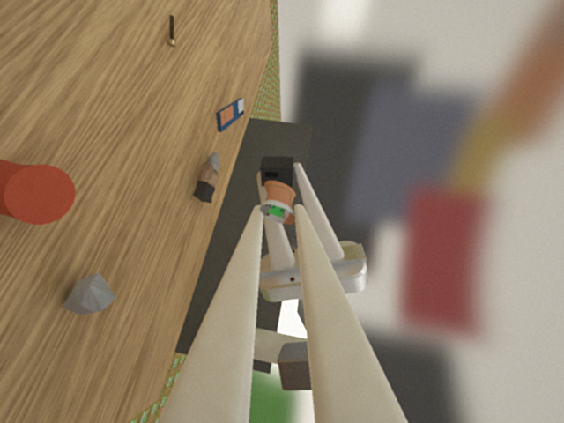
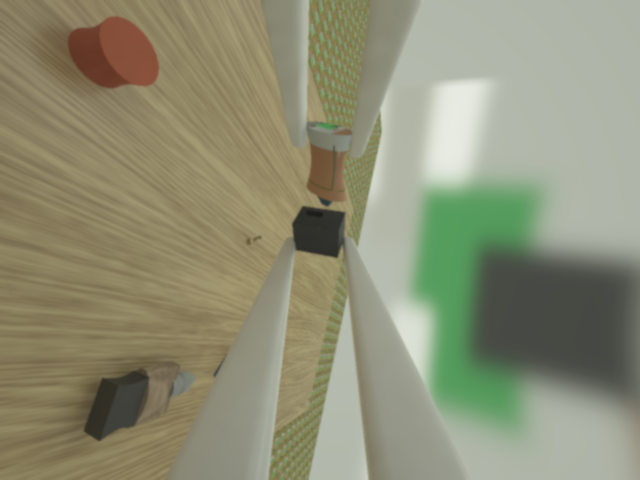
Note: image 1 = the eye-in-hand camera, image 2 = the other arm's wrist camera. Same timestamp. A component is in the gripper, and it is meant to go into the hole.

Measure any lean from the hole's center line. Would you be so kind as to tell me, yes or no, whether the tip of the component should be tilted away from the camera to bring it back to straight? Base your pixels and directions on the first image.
No
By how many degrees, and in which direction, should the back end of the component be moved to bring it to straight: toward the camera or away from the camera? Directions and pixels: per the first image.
2.3°, away from the camera
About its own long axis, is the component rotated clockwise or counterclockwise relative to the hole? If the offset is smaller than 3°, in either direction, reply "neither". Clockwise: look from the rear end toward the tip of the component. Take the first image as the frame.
Clockwise
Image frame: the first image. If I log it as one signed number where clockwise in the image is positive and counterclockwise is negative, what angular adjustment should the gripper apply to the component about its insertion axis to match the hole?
-26.8°
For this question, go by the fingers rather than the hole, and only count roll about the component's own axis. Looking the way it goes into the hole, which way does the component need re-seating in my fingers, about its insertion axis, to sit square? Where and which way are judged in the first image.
Counterclockwise
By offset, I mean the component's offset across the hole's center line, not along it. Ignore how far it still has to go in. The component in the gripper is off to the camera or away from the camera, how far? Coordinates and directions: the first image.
Away from the camera, 2.1 mm.
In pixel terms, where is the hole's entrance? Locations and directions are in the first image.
[271, 174]
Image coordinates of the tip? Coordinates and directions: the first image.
[280, 184]
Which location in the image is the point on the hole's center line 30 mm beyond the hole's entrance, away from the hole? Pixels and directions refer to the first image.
[267, 197]
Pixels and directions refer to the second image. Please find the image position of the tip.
[325, 204]
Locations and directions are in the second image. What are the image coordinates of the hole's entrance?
[313, 213]
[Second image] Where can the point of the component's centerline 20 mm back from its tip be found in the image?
[326, 166]
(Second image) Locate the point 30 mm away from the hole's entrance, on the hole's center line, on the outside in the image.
[311, 160]
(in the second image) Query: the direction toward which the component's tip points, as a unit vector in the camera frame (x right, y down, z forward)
[-0.02, 0.77, 0.64]
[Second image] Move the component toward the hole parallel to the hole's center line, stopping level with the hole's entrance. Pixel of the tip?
[325, 219]
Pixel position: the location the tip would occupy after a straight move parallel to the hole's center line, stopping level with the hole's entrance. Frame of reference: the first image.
[281, 178]
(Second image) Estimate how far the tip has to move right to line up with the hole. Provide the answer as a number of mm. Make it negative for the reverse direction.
-6.1
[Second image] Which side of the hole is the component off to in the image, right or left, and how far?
Right, 6.1 mm
